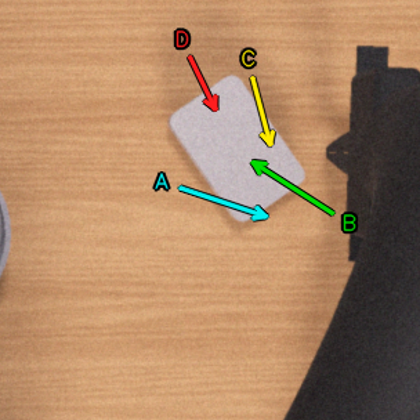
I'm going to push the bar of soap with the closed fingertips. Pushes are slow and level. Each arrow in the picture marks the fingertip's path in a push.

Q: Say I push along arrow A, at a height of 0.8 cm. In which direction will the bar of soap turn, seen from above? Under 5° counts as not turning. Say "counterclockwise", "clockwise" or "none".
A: counterclockwise
